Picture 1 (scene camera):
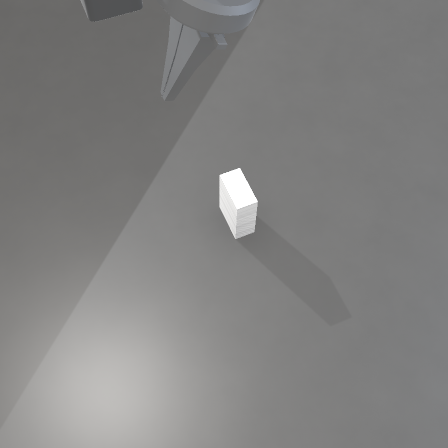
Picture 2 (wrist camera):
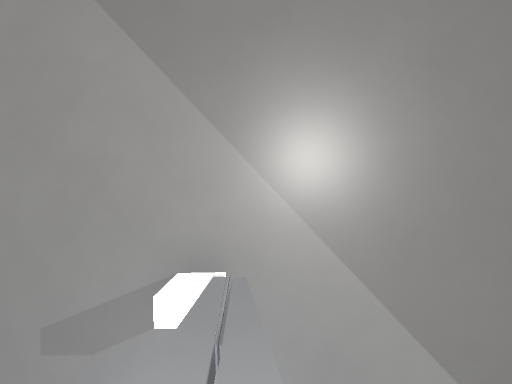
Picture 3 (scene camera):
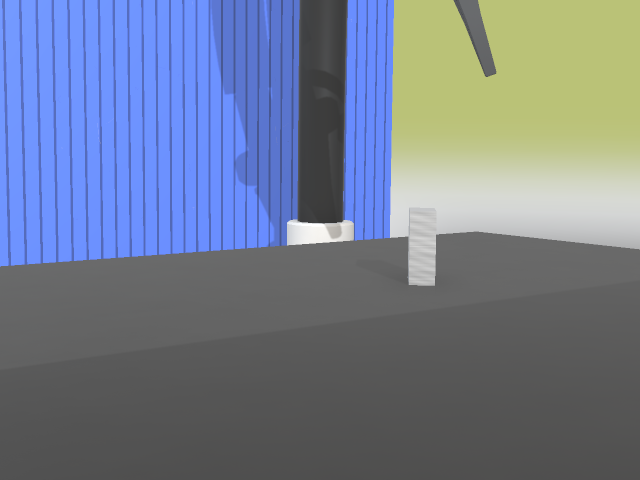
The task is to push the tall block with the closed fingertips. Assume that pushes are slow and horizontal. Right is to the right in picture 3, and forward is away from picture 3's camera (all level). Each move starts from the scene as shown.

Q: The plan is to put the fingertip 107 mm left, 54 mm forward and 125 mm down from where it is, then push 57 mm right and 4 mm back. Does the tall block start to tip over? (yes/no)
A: yes

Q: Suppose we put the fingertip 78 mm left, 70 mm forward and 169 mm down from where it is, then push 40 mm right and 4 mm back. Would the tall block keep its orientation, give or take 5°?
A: No.
